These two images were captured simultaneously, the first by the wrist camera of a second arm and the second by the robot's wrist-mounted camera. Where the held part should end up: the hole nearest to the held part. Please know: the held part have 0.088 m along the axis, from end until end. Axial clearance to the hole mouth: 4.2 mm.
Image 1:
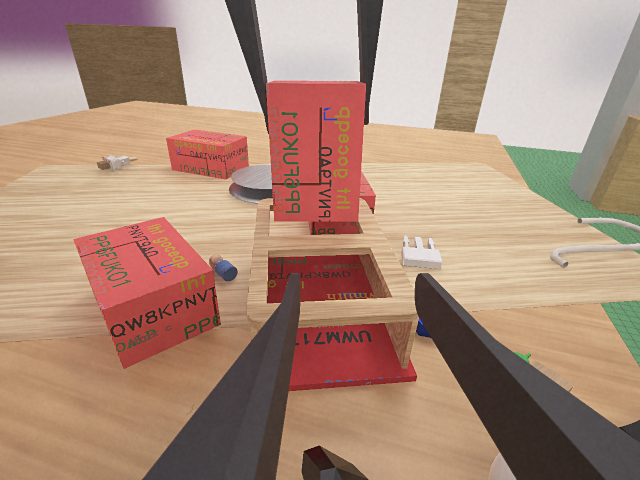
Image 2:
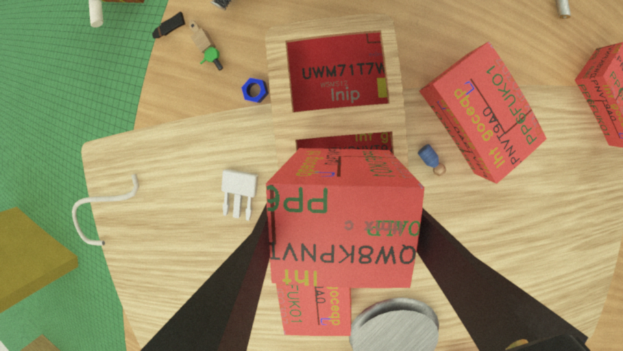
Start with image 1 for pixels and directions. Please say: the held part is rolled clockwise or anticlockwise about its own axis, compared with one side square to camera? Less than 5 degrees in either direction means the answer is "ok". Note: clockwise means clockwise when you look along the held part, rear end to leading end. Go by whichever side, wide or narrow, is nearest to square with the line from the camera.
ok
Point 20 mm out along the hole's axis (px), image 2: [346, 178]
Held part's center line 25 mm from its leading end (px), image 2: [343, 192]
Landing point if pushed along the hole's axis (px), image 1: [316, 215]
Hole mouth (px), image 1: [313, 218]
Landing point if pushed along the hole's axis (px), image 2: [343, 180]
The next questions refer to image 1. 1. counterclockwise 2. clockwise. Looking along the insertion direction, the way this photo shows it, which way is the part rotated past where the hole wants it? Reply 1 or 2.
2
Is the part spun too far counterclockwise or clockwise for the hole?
Clockwise
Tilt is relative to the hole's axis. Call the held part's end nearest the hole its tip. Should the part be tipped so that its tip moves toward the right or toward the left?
Its tip should move toward the left.
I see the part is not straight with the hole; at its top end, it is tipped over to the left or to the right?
It is tipped to the left.
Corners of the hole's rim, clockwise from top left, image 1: [269, 204], [350, 203], [363, 233], [268, 236]
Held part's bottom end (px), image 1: [316, 210]
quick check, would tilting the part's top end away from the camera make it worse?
yes
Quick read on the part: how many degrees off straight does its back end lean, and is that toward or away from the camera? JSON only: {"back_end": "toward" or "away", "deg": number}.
{"back_end": "away", "deg": 4}
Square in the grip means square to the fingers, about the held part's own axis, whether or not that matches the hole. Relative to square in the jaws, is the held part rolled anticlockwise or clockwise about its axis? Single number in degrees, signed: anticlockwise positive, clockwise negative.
0
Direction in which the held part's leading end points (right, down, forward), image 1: [-0.01, 0.89, 0.45]
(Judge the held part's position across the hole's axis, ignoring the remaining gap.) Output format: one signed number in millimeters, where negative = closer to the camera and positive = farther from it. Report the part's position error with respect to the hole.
5.4
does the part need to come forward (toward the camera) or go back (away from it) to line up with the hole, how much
forward, 5.4 mm
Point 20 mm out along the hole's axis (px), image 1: [314, 193]
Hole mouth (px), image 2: [346, 172]
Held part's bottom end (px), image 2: [343, 181]
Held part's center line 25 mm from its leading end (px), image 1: [316, 177]
